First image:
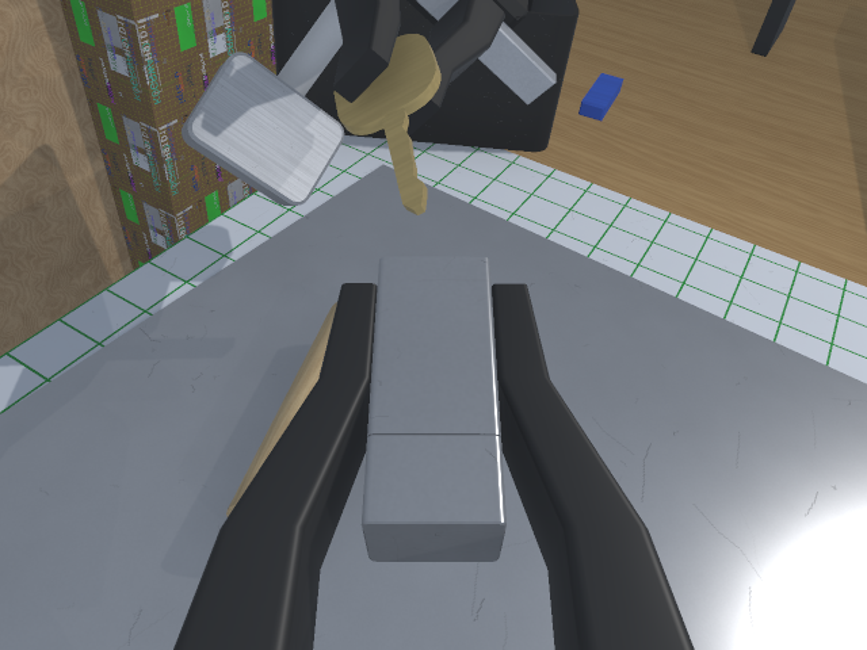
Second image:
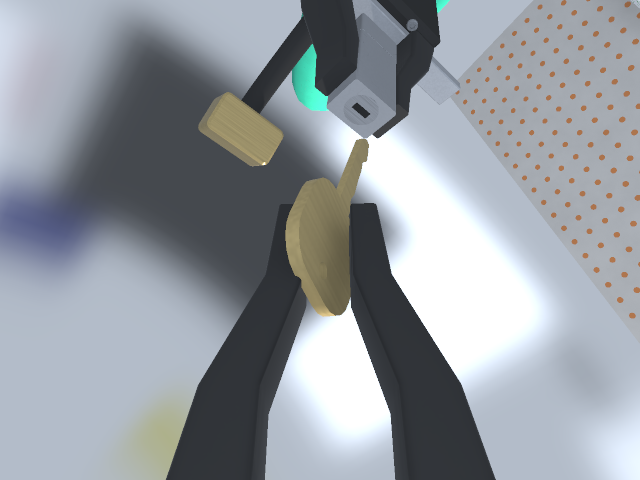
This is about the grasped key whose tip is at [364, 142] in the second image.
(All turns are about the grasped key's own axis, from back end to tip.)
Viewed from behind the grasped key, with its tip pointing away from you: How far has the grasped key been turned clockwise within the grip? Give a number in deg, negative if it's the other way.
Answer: -22
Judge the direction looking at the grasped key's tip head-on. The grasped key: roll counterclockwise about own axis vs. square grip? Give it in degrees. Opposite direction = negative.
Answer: -22
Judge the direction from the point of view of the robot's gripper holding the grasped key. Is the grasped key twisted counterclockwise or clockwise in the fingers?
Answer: Counterclockwise
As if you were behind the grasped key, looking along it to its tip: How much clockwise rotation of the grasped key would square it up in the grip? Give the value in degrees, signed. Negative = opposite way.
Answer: 22
